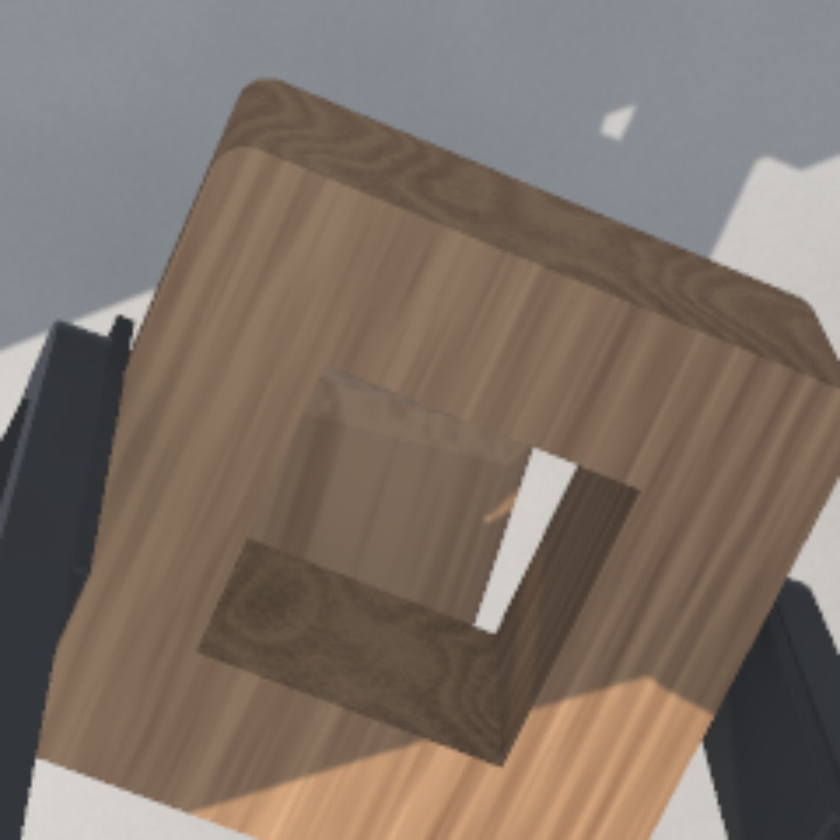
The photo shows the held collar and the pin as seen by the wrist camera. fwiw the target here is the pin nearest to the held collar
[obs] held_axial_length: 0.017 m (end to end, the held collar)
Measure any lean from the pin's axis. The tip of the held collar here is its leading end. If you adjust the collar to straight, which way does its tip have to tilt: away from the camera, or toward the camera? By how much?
Away from the camera, 2 degrees
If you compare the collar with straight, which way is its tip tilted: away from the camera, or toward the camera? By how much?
Toward the camera, 2 degrees
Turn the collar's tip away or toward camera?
away
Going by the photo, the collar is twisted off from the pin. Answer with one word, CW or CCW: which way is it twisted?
CW
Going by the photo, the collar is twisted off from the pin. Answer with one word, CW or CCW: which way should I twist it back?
CCW
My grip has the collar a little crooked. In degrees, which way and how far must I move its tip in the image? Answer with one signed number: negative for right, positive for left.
5°
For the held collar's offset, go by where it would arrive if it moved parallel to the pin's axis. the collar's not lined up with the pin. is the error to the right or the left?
to the right
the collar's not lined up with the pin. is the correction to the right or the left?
to the left
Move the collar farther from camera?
Yes
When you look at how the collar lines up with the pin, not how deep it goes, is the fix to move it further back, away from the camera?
Yes
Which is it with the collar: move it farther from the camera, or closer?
Move it farther from the camera, 7.3 mm.
